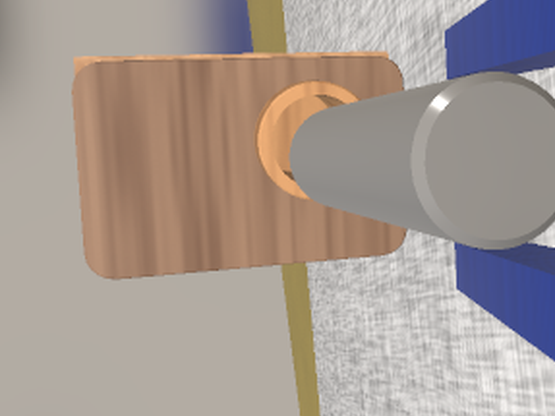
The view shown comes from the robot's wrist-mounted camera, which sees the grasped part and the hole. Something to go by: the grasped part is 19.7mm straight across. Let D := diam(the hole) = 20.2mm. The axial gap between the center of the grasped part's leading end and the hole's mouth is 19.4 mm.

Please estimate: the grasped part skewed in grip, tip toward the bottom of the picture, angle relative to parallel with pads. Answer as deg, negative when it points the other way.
0
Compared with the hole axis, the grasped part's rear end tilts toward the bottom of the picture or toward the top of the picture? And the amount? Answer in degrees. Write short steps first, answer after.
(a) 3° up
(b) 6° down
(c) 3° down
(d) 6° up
Tip at (338, 157)
50 mm back along its center line: (409, 158)
If it were straight, that would be at (411, 191)
The difference has a component of 32.4 px toward the top of the picture
At about 6.8 px/mm, that's 32.4 / 6.8 = 4.8 mm
Its rear end leans asin(4.8 / 50) = 6° that way, so its tip points toward the bottom of the picture
=> d
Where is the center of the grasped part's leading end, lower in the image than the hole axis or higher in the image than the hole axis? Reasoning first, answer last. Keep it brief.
Tip at (338, 157), hole at (318, 141)
Gap along the axis ≈ 19.4 mm
Pushed straight in, it lands at (319, 148)
Its miss has a component of 6.8 px toward the bottom of the picture
Scale that way ≈ 4.61 px/mm
Offset = 6.8 / 4.61 = 1.5 mm
=> lower
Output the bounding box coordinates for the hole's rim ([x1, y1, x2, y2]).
[272, 94, 364, 187]
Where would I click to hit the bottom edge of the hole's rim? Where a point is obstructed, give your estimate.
(319, 187)
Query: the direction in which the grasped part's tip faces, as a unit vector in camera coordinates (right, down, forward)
[-0.31, -0.04, 0.95]
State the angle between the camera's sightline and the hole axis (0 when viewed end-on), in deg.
12
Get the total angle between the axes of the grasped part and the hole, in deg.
5
